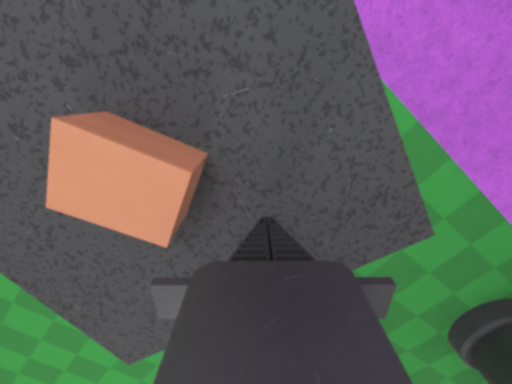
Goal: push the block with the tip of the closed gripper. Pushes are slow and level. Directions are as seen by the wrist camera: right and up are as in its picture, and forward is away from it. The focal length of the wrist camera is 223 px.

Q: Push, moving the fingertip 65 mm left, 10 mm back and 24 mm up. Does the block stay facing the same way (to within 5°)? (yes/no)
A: yes

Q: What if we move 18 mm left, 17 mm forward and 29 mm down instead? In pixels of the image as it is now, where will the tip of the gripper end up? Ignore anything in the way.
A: [244, 255]

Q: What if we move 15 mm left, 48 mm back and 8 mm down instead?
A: [243, 250]

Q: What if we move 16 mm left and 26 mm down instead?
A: [245, 256]
